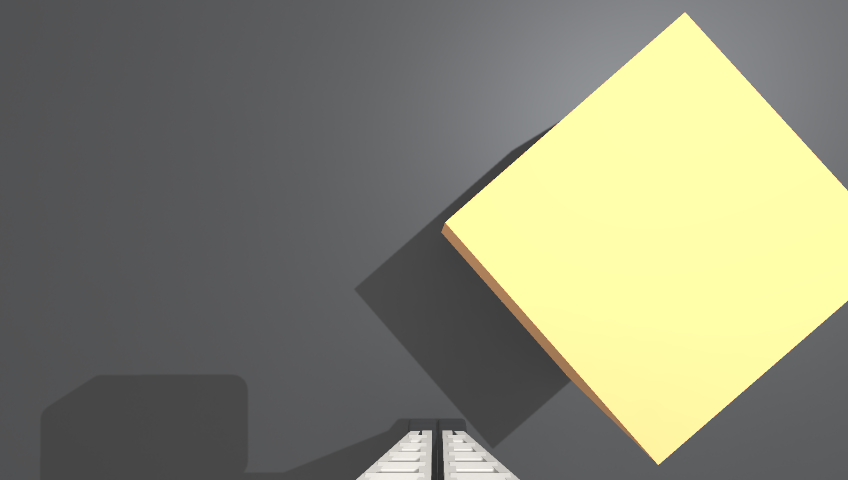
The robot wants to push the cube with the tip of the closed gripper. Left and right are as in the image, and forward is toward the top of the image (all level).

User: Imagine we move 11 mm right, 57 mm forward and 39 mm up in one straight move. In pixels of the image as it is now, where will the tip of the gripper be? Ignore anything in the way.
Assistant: [488, 234]

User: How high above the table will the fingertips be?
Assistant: 48 mm

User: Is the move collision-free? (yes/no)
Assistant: no
